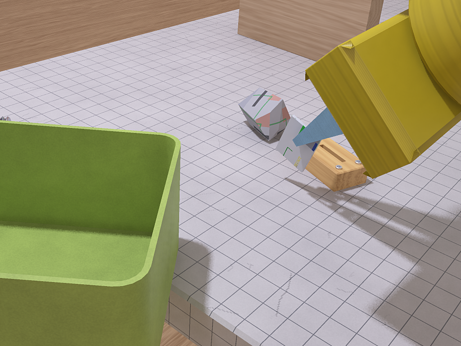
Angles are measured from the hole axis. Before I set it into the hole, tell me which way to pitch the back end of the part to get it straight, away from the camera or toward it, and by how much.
Away from the camera by 16°

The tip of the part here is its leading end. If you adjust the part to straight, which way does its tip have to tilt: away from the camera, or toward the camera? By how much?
Toward the camera, 16 degrees

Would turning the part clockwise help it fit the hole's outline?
Yes.

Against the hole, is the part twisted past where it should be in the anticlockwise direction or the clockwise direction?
anticlockwise

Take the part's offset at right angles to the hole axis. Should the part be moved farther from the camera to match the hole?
Yes

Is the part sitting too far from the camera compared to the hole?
No

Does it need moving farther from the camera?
Yes.

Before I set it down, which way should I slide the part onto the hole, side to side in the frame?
Right

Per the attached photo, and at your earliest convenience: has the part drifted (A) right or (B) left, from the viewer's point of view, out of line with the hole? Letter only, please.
B

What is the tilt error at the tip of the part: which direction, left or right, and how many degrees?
Left, 15°

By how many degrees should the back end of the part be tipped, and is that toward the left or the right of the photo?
15°, toward the left.

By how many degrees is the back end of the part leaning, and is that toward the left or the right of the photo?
15°, toward the right.
